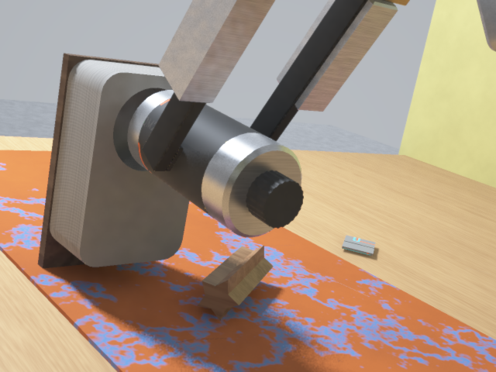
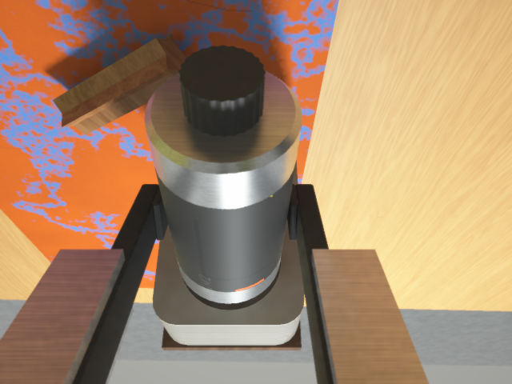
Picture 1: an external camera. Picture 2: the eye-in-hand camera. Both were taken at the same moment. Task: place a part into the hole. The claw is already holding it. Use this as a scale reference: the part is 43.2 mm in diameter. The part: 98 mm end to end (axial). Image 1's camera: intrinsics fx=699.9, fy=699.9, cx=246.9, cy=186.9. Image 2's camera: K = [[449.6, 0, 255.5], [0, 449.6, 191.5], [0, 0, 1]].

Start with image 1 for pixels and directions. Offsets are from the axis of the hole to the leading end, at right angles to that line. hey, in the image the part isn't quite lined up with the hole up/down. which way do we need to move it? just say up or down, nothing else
down
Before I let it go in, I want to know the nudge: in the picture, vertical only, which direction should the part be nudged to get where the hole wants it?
Down
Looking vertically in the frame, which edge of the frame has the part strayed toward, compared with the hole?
The top edge
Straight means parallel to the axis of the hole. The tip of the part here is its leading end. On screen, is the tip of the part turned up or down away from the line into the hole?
up
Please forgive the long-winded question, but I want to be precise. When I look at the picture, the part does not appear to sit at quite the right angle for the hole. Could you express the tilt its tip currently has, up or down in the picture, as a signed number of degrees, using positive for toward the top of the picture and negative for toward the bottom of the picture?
+5°
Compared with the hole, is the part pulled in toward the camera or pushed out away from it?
Pulled in
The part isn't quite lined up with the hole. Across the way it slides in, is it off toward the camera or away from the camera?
toward
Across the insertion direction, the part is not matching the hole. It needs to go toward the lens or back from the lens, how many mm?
Back from the lens, 1 mm.
